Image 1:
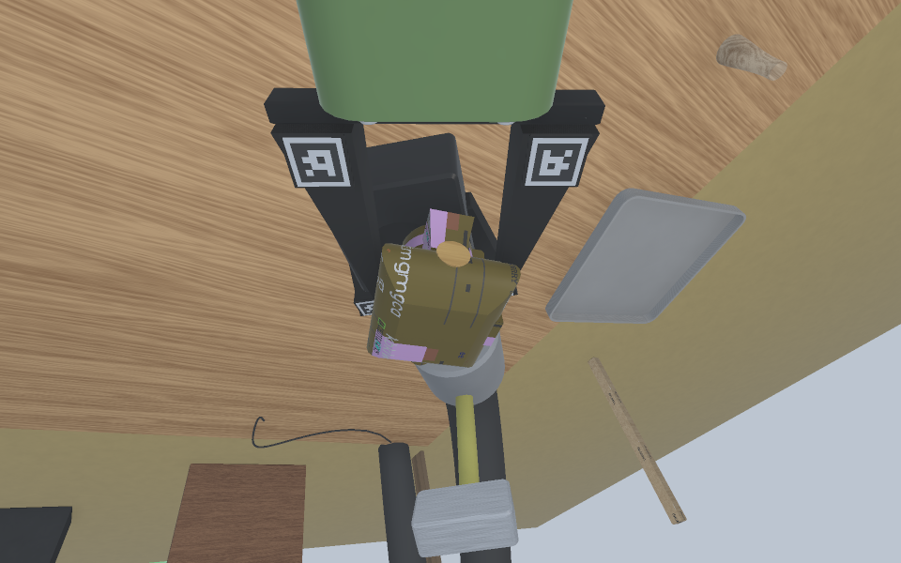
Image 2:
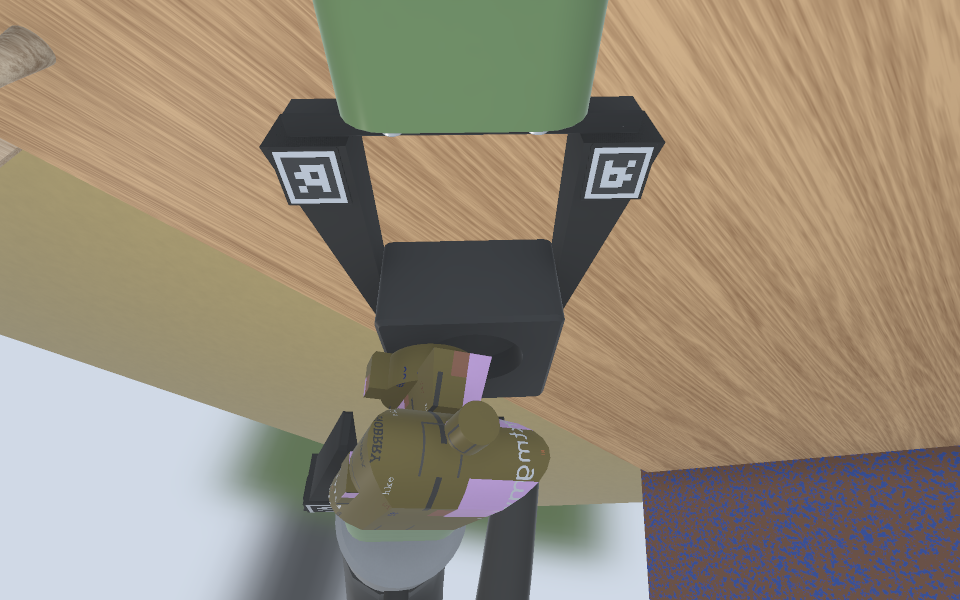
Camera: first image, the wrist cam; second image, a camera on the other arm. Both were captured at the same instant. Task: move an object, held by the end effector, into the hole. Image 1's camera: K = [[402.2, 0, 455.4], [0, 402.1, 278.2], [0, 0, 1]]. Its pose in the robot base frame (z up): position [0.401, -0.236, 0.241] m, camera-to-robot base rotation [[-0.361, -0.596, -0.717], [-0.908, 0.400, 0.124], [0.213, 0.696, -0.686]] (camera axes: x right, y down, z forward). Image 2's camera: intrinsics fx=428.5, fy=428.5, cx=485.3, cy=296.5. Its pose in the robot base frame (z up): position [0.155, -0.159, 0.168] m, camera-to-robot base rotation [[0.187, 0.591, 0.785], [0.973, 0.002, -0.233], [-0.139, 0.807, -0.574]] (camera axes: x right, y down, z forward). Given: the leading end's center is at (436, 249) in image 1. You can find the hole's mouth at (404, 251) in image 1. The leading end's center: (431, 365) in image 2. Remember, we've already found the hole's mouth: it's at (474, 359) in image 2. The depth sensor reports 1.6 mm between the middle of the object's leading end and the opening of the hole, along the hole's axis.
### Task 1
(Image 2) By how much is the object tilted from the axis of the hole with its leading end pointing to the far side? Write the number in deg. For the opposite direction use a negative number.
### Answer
0
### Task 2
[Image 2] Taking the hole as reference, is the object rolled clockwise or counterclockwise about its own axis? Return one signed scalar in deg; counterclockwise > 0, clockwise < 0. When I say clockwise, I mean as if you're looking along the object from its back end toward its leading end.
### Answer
-24
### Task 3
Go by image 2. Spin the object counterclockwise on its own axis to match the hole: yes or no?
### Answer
yes
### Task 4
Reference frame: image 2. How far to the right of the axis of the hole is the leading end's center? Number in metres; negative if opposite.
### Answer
-0.015
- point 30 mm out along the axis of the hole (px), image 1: (401, 302)
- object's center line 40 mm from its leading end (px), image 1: (435, 320)
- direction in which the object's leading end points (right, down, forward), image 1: [-0.02, -0.74, 0.68]
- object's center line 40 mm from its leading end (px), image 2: (428, 489)
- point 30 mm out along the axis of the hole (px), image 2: (476, 447)
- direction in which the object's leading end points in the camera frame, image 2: [-0.06, -0.81, 0.58]
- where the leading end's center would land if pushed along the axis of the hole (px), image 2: (431, 360)
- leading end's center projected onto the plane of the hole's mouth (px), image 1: (436, 246)
